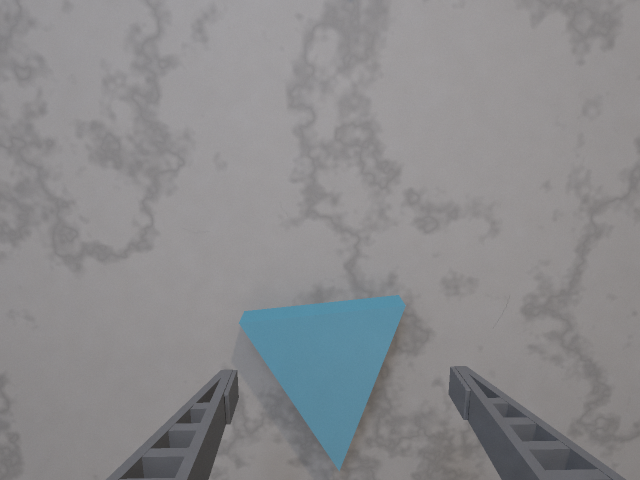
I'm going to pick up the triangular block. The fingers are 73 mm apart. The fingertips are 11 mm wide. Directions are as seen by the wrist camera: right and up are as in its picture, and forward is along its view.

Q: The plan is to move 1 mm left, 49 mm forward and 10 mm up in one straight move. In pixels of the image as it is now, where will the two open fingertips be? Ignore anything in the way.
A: (258, 323) and (411, 321)

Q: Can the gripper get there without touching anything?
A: No.
